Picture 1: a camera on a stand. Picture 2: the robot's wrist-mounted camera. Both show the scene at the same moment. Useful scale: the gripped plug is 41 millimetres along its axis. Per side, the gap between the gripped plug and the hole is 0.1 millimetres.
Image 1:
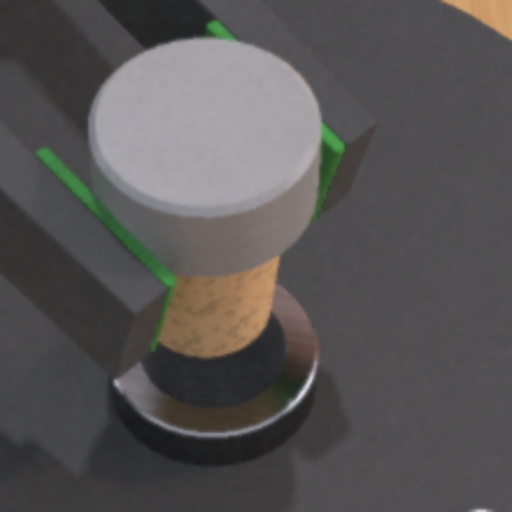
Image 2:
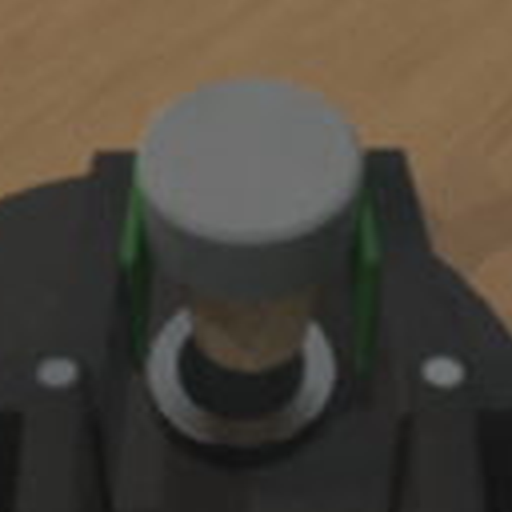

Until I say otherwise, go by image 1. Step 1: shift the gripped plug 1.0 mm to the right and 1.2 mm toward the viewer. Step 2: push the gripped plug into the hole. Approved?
No. That move goes the wrong way. Move the gripped plug 1.0 mm to the right and 1.2 mm away from the viewer. Then guide it straight in.
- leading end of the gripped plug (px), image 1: [205, 303]
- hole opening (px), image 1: [212, 347]
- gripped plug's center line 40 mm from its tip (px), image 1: [204, 127]
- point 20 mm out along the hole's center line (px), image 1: [212, 268]
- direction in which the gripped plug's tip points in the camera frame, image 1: [0.04, 0.54, 0.84]
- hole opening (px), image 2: [240, 364]
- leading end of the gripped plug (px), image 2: [249, 322]
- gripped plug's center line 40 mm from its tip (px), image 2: [249, 157]
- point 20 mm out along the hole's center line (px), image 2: [239, 297]
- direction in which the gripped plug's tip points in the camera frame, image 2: [-0.01, 0.72, 0.69]
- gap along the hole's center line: 12.9 mm
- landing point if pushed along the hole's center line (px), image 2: [250, 364]
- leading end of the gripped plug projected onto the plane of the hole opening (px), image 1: [206, 353]
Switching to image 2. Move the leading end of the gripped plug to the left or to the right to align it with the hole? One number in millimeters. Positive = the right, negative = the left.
-1.6
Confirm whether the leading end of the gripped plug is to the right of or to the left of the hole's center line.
right
